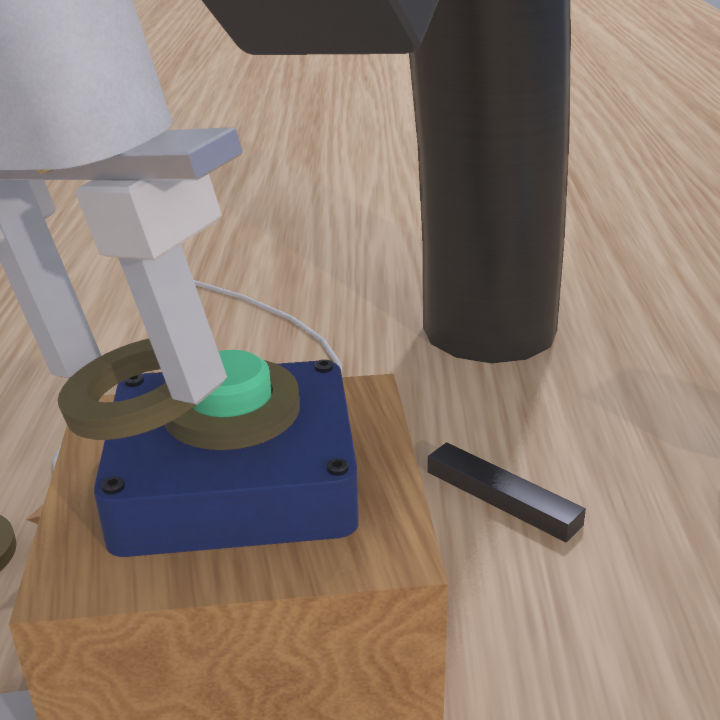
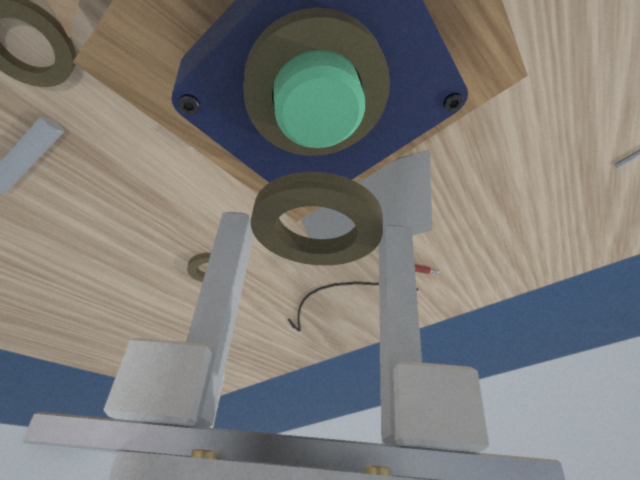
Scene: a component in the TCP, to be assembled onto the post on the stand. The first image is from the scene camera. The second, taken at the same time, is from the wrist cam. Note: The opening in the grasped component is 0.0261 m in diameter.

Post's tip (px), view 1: (226, 367)
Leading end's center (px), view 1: (142, 394)
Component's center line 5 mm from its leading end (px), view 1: (136, 379)
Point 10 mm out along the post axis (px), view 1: (223, 338)
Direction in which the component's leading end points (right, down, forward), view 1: [0.22, 0.85, 0.48]
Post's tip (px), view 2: (321, 114)
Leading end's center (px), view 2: (317, 216)
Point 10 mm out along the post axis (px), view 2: (325, 136)
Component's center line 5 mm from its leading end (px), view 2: (316, 228)
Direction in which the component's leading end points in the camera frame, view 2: [0.08, -0.83, 0.56]
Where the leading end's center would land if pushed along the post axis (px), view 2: (315, 199)
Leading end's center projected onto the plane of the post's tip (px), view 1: (146, 418)
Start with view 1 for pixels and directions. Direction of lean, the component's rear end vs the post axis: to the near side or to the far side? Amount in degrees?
Far side, 4 deg
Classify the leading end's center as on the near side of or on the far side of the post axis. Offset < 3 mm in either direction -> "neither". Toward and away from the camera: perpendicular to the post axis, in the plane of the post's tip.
Near side
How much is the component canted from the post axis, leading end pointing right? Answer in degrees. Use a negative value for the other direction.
11
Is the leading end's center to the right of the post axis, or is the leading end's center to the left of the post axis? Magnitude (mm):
Left, 24 mm
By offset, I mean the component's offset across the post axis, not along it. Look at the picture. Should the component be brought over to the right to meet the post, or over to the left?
right
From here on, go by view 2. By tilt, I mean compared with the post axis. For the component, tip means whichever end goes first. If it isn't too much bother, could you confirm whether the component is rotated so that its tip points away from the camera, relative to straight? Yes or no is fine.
No
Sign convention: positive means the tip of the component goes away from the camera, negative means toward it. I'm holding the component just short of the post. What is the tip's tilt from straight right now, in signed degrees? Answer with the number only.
-4
